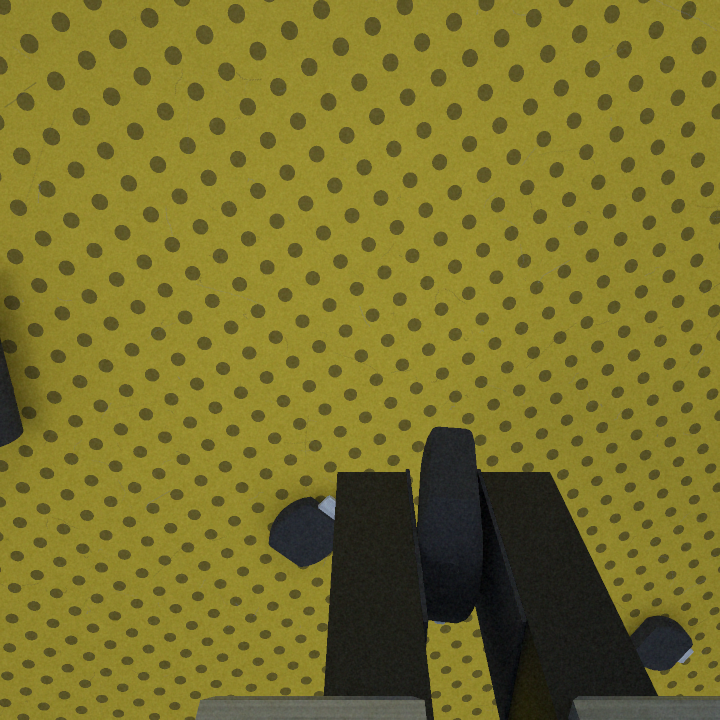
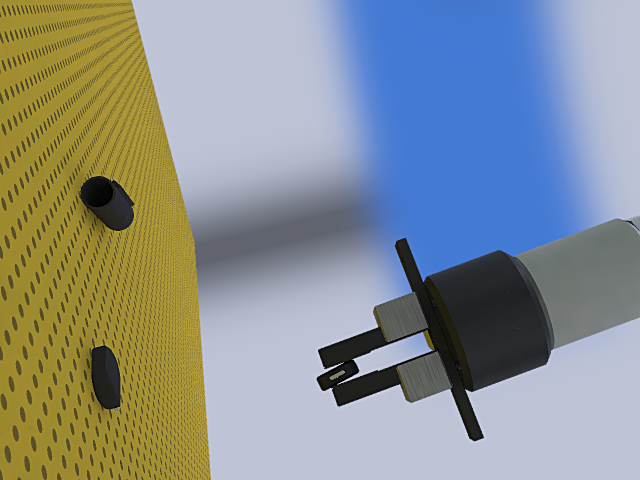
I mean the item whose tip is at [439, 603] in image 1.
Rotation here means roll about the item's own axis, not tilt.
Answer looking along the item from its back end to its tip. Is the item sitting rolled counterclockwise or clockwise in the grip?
Clockwise

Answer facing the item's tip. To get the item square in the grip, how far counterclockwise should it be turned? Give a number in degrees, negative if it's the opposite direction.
-8

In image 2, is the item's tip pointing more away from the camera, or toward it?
Toward

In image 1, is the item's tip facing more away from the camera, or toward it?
Away

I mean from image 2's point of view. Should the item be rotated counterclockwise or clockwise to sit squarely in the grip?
Clockwise

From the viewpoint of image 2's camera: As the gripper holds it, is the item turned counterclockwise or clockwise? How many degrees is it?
Counterclockwise, 8 deg
